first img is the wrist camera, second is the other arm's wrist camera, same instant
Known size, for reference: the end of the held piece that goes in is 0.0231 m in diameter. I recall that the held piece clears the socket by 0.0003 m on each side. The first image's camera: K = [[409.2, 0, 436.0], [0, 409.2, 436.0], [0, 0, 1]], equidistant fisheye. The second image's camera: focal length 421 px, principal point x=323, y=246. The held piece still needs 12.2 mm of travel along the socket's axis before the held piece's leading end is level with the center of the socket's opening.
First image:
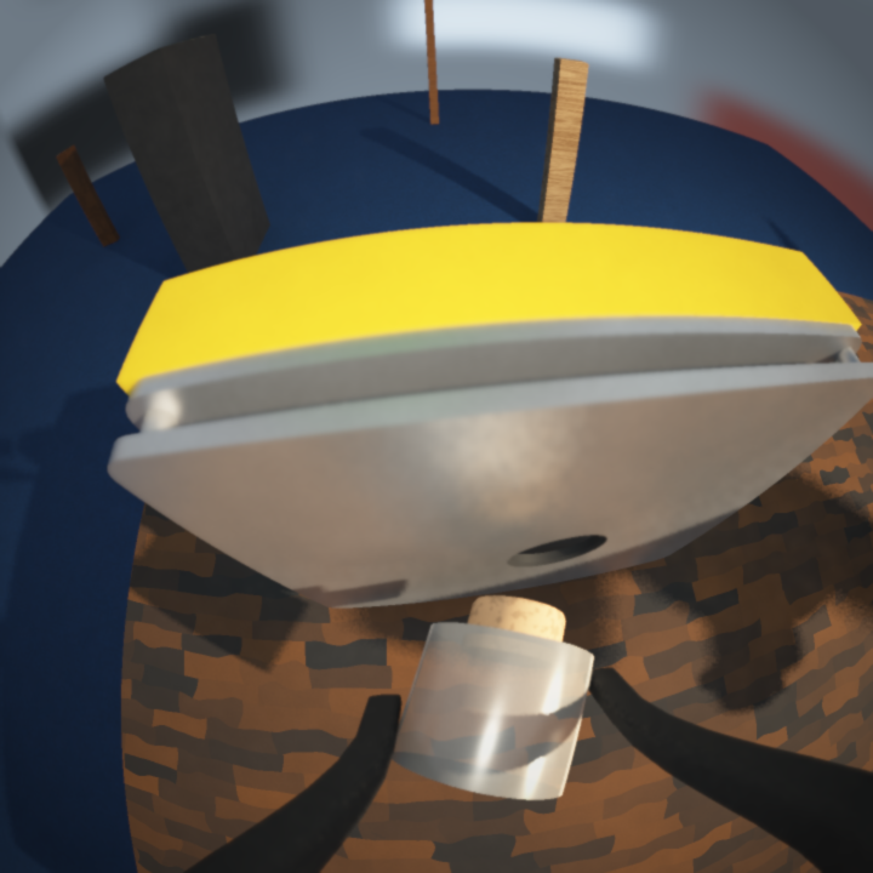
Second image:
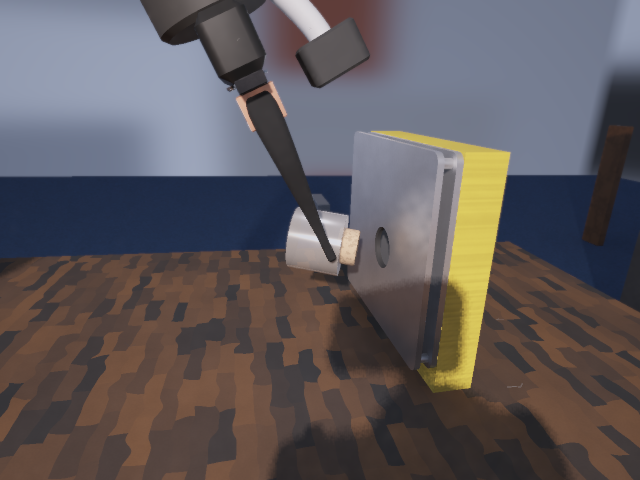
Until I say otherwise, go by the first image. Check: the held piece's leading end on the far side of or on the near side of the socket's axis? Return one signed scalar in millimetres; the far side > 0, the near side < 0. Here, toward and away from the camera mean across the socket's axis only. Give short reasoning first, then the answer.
The first image: tip at x=519, y=610, socket at x=557, y=552
The second image: tip at x=357, y=248, socket at x=381, y=247
Let g be the gap along the axis, d the offset away from the first image's camera, and s the offset to the right in the first image
s ≈ -11.8 mm
In the first image it looks 12.0 mm out along the axis: 0.98 g + 0.21 d + 0.01 s = 12.0
In the second image it looks -0.2 mm across the axis (down is positive): 0.99 d + 0.12 s = -0.2
Solving: g = 12.1 mm, d = 1.2 mm
Answer: 1.2
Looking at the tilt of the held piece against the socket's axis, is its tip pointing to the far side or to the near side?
Far side
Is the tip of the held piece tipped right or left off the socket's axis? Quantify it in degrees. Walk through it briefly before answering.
Tip at x=519, y=610
30 mm back along its center line: x=489, y=729
If it were straight, that would be at x=537, y=728
The difference has a component of 45.3 px left
At about 4.37 px/mm, that's 45.3 / 4.37 = 10.4 mm
Its rear end leans asin(10.4 / 30) = 20° that way, so its tip points right
Answer: Right, 20 degrees
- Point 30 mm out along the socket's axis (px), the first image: x=580, y=671
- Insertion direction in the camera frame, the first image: [-0.11, -0.85, 0.52]
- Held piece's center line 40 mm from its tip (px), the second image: x=296, y=237
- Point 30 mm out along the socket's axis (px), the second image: x=334, y=249
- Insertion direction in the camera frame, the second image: [0.98, -0.05, 0.22]
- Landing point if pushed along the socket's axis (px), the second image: x=375, y=247
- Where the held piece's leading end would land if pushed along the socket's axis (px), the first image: x=511, y=563
